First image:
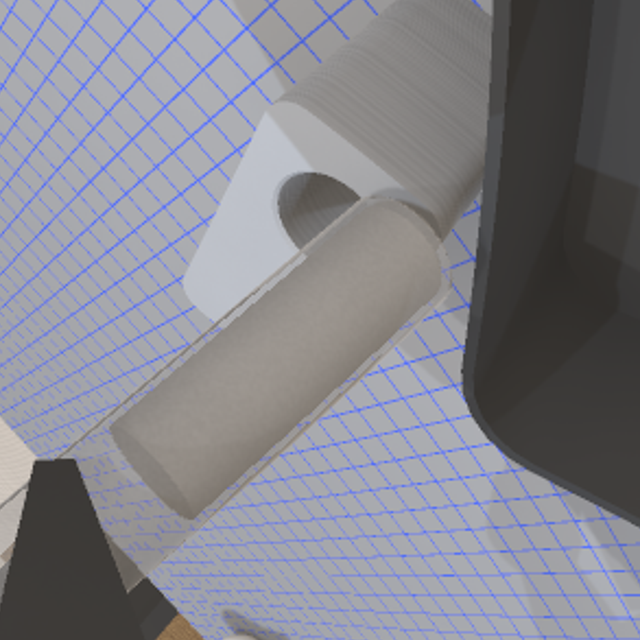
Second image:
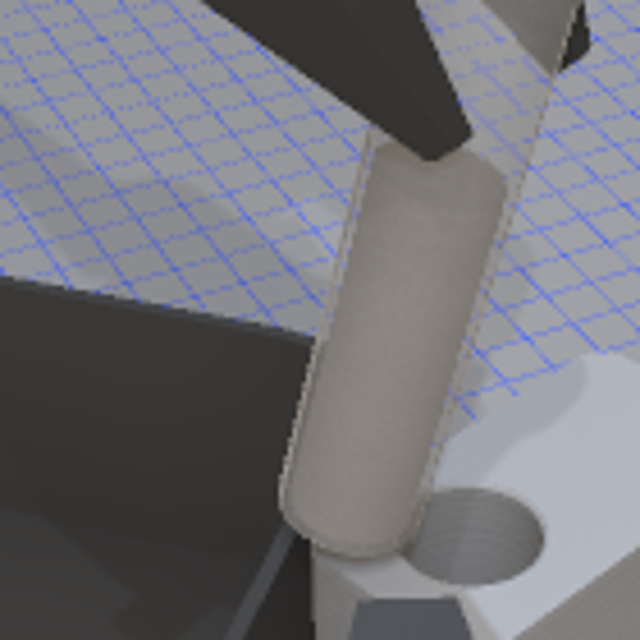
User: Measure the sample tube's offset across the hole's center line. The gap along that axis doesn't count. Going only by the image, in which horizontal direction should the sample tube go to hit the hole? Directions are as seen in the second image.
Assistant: Rightward
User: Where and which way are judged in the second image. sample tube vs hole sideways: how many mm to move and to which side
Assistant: 17 mm, right
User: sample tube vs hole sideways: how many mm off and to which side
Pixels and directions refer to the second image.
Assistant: 17 mm, left
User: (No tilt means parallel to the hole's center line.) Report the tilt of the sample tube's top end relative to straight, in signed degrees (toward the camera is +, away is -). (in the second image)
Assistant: -3°
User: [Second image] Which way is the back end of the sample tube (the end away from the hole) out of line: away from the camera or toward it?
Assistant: Away from the camera
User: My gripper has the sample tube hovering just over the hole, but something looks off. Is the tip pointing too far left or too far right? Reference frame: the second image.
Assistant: Too far left.
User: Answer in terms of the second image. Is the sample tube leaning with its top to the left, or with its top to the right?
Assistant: Top to the right
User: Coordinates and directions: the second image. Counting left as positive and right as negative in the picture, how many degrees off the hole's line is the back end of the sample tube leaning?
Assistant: -13°
